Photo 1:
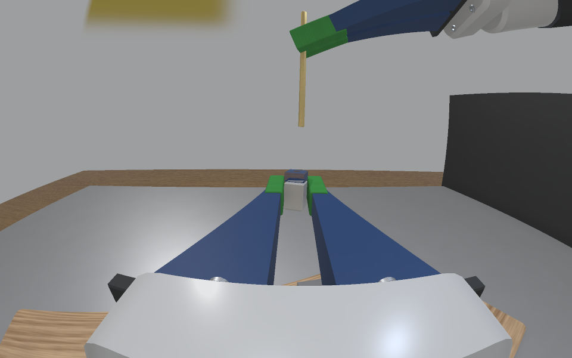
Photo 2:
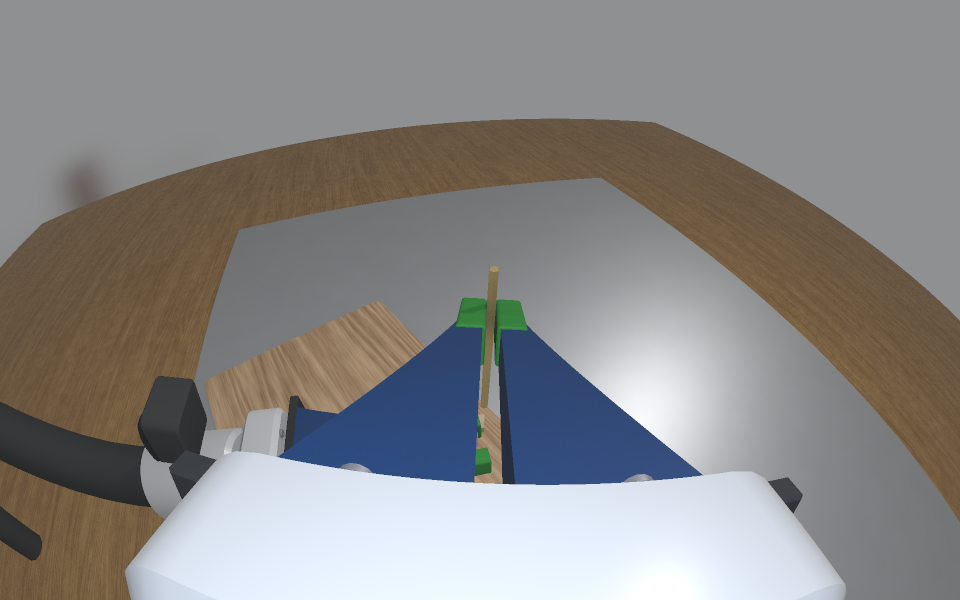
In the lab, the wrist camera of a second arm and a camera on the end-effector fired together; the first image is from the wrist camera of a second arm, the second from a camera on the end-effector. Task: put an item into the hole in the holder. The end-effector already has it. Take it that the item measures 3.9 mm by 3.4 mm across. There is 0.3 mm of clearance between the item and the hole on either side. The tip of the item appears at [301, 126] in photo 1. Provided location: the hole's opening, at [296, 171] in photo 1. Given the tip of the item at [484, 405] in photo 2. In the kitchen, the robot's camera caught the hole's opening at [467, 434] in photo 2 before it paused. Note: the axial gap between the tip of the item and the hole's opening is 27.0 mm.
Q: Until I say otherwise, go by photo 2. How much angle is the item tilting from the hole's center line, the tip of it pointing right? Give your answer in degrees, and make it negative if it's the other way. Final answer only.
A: 0.0
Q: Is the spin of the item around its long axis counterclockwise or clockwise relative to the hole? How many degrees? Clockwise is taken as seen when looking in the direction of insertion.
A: Hard to tell from this view: somewhere between 5.0° clockwise and 32.0° counterclockwise. I'd look again from closer, or from another side.
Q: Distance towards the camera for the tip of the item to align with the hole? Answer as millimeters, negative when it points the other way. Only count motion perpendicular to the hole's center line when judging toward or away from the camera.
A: -0.2
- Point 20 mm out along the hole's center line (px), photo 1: [297, 138]
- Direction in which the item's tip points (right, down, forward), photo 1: [-0.03, 0.98, 0.22]
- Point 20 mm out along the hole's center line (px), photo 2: [468, 413]
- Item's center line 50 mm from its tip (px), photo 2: [489, 329]
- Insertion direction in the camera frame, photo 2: [-0.04, 0.79, 0.62]
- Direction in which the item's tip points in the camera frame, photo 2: [-0.04, 0.79, 0.62]
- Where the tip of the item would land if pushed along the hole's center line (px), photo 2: [481, 435]
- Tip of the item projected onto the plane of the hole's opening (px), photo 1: [299, 169]
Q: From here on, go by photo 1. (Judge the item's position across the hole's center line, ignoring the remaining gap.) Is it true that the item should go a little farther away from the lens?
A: No
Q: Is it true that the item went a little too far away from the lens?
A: Yes
